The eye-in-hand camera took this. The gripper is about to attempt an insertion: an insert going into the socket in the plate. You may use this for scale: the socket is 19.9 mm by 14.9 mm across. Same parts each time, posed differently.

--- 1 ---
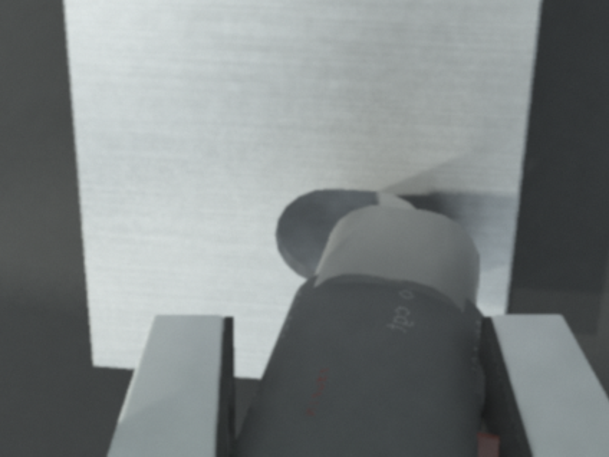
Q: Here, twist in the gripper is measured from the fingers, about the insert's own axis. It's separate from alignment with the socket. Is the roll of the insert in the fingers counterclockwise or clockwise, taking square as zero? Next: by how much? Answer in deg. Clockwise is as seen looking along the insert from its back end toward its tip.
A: clockwise, 1 deg
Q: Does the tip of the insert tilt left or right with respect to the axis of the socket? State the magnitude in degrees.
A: right, 8 deg

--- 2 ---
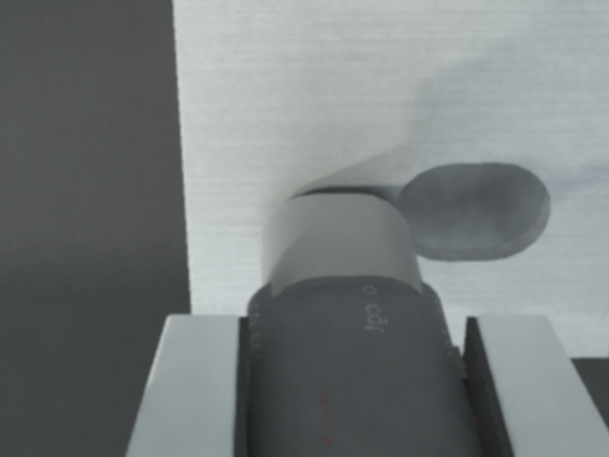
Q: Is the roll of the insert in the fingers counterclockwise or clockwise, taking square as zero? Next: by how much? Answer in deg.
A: 0 deg
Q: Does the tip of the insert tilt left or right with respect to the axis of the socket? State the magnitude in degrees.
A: left, 1 deg

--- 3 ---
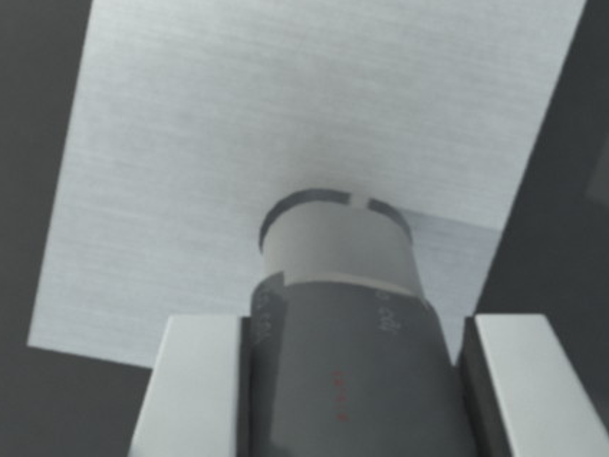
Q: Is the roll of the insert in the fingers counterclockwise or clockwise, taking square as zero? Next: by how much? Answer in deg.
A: clockwise, 14 deg
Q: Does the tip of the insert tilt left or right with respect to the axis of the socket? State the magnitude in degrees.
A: 0 deg

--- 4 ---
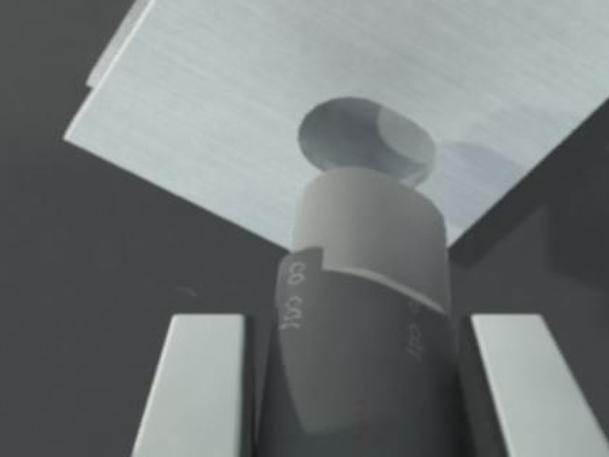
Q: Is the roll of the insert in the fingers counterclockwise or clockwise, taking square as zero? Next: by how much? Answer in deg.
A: clockwise, 29 deg
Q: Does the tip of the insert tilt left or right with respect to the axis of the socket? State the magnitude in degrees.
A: 0 deg

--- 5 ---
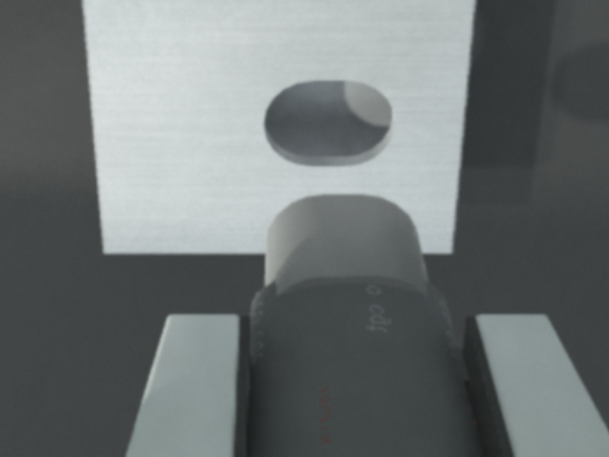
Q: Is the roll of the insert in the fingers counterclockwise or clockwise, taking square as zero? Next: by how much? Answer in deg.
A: 0 deg
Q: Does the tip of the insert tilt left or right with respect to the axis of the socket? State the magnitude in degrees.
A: 0 deg

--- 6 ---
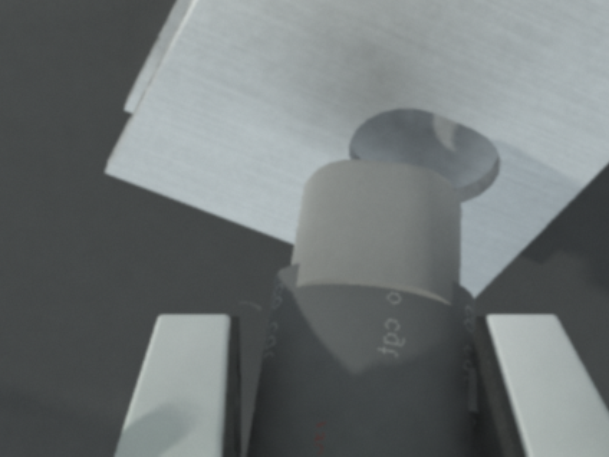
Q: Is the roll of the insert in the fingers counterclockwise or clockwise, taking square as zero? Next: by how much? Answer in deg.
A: counterclockwise, 2 deg
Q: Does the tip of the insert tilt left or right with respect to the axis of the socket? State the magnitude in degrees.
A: right, 4 deg

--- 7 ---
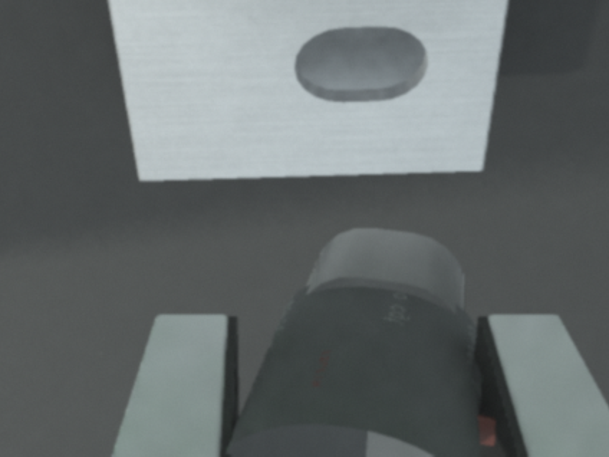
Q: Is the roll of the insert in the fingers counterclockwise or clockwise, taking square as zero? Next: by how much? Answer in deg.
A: clockwise, 3 deg
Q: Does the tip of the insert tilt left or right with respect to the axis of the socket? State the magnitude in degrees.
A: right, 8 deg

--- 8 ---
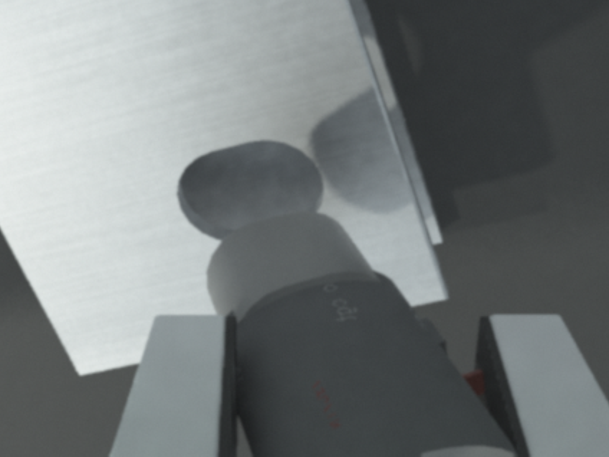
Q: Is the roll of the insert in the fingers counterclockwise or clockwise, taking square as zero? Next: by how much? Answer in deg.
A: counterclockwise, 9 deg
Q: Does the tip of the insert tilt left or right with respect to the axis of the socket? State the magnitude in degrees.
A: left, 18 deg
